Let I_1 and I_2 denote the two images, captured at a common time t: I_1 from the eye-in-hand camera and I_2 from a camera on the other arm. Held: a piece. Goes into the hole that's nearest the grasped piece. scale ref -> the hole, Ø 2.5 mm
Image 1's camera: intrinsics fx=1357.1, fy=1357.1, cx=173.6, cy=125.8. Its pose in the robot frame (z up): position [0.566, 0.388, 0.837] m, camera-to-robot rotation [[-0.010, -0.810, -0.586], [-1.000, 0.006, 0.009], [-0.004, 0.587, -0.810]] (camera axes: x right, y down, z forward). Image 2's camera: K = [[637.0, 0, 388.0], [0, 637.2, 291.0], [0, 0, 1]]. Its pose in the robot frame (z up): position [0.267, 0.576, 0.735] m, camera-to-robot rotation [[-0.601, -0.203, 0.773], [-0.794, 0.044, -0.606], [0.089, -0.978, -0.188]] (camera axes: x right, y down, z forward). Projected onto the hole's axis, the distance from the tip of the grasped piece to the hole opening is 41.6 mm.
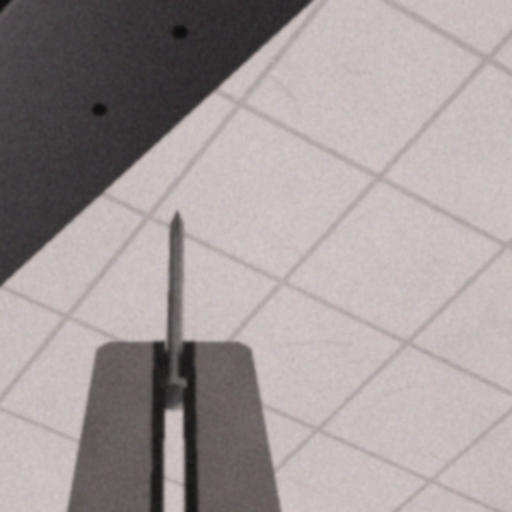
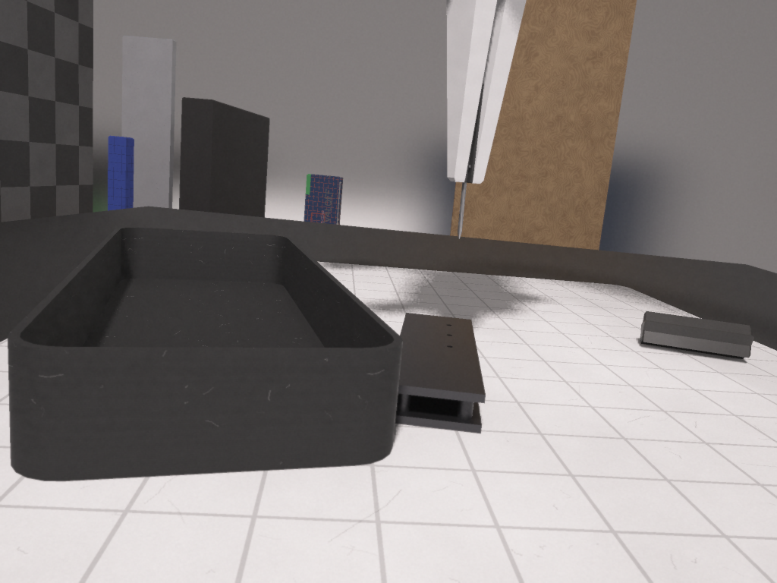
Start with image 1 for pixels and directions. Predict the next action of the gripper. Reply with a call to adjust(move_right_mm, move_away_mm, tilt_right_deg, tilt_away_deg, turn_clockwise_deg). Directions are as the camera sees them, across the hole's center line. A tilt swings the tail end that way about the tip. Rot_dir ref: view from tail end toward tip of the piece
adjust(0.3, 0.4, 1, 0, 0)
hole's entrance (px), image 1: [179, 32]
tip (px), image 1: [177, 210]
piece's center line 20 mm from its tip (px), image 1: [174, 325]
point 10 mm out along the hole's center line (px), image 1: [179, 69]
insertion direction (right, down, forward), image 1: [0.00, -0.59, 0.81]
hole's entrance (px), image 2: [449, 335]
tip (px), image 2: [459, 239]
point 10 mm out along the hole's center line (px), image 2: [452, 312]
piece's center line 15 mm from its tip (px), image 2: [462, 203]
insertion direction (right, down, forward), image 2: [-0.09, 0.98, 0.19]
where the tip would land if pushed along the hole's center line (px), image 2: [448, 335]
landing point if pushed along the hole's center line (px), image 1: [177, 30]
